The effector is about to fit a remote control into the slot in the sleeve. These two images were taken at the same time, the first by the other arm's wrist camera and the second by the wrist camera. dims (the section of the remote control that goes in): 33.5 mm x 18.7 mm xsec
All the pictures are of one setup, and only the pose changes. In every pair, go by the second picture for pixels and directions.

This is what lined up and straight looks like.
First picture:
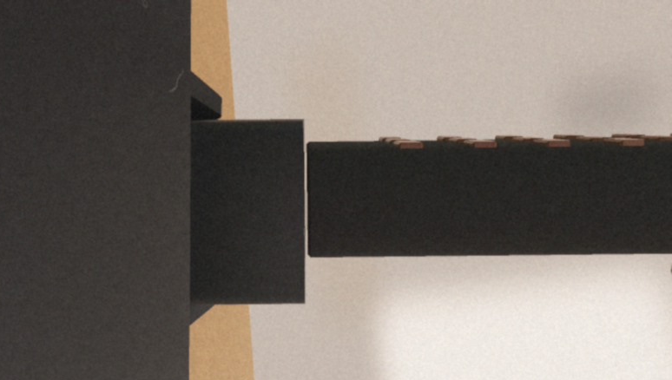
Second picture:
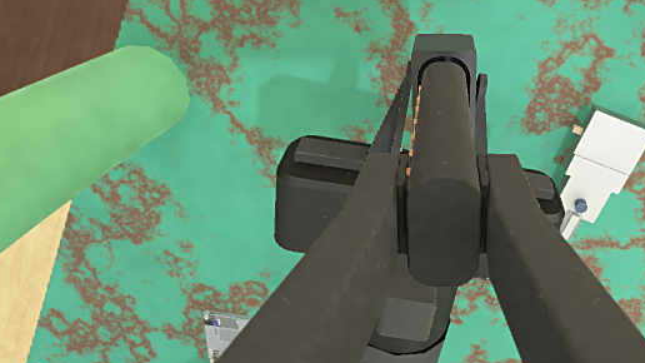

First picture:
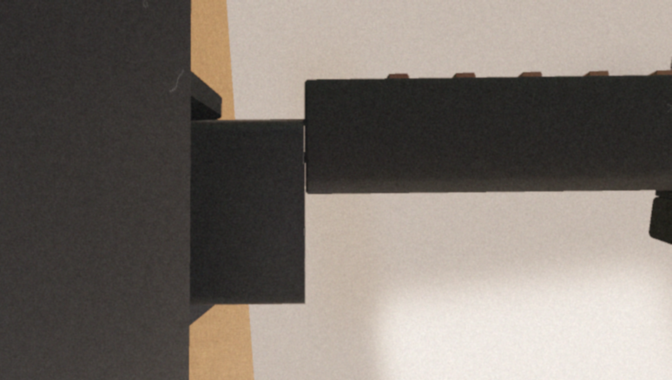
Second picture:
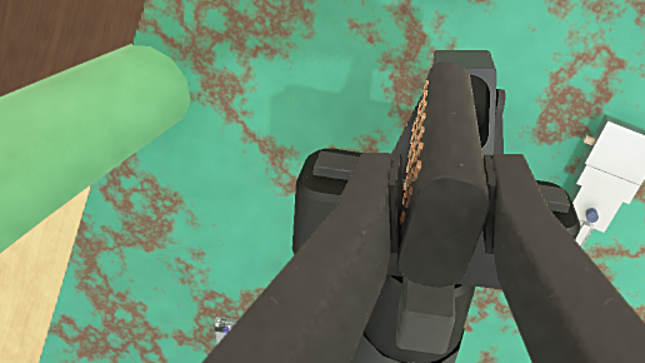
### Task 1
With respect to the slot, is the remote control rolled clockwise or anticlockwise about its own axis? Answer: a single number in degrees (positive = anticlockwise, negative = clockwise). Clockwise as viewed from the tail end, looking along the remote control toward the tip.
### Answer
-15.8
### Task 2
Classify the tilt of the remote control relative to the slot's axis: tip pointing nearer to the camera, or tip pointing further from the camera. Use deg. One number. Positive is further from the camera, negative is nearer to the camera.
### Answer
0.0
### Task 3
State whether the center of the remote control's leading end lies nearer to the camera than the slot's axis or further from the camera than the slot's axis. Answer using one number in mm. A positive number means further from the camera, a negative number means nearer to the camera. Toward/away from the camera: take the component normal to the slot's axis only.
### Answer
-8
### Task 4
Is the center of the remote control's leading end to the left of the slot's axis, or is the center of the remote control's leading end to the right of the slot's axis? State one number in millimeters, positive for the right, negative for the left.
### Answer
-9

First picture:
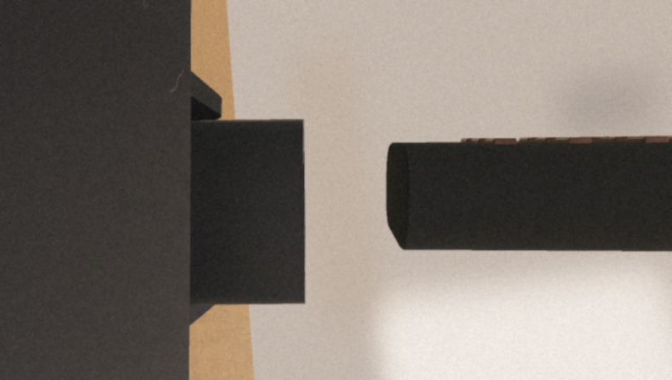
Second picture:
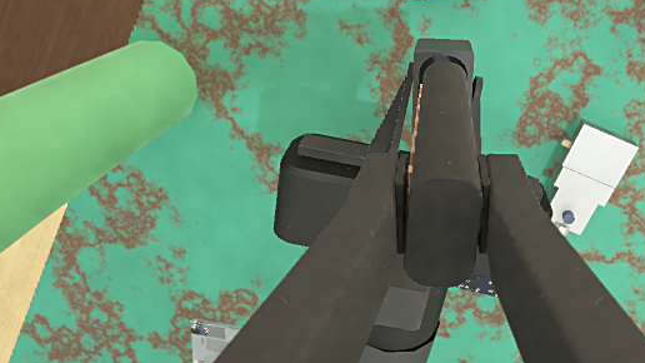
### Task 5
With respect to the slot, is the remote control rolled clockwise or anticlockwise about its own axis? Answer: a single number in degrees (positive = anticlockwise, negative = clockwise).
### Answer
-2.6
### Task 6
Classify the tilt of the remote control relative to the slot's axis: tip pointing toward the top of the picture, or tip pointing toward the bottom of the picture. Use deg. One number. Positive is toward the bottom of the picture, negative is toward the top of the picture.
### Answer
-4.0
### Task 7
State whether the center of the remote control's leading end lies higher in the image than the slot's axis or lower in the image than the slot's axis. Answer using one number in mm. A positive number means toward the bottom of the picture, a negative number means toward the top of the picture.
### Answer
-3
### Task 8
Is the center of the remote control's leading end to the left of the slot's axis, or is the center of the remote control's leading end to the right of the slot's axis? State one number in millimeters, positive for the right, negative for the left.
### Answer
0
